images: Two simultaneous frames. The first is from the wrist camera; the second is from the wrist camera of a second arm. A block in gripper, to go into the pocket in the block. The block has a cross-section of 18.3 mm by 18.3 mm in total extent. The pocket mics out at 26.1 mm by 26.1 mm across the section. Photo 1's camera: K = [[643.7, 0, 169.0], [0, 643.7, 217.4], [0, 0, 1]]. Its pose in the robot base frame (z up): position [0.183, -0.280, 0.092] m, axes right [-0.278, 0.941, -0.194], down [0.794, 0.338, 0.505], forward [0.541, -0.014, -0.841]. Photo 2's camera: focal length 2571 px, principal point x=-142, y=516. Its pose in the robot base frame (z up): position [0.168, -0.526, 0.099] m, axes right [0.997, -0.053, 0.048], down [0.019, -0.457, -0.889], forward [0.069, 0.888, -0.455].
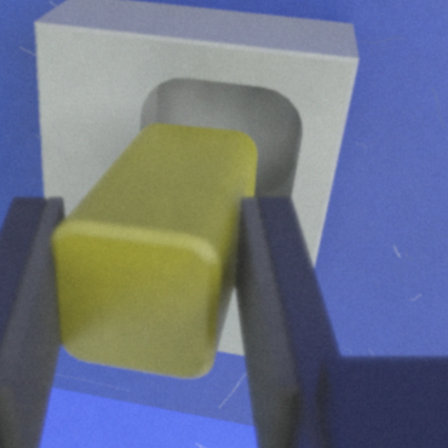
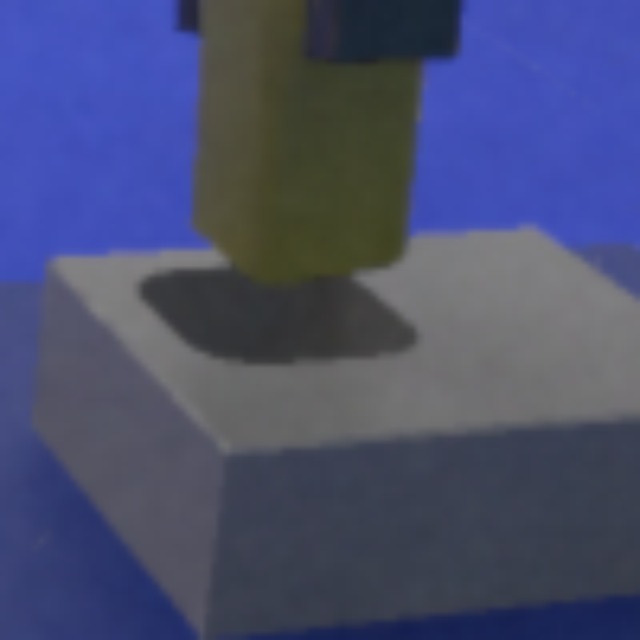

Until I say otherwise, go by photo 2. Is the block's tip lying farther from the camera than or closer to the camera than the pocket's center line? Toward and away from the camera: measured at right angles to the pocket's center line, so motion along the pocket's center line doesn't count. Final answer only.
Closer

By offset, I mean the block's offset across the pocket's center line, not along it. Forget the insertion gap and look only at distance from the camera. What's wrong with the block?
Too close to the camera.

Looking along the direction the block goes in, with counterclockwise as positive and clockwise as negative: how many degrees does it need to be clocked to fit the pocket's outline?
-3.1°

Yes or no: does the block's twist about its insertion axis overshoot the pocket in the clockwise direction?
No

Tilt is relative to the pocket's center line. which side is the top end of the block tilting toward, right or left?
left

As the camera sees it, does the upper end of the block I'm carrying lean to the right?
No

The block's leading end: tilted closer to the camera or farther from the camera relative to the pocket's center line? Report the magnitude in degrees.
4.2° farther

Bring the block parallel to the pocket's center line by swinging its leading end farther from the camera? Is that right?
No

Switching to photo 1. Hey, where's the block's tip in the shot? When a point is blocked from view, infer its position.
x=195, y=181

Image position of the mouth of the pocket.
x=216, y=158

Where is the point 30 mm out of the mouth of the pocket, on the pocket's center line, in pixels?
x=184, y=261

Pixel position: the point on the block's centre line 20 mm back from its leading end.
x=165, y=241

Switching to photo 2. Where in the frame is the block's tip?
x=296, y=245

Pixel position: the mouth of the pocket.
x=275, y=311

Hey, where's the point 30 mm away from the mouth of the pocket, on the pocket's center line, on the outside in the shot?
x=311, y=35

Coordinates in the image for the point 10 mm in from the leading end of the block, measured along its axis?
x=303, y=155

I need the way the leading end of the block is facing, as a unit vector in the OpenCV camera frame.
[0.02, 0.86, 0.51]

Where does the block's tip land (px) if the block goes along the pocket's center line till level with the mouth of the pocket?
x=286, y=319

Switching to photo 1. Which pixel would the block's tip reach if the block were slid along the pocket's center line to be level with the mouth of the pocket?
x=203, y=158

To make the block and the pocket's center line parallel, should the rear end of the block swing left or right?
Right

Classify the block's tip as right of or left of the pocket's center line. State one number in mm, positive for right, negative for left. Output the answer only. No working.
-2.0

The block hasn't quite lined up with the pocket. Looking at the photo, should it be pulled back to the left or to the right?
It should be pulled back to the right.
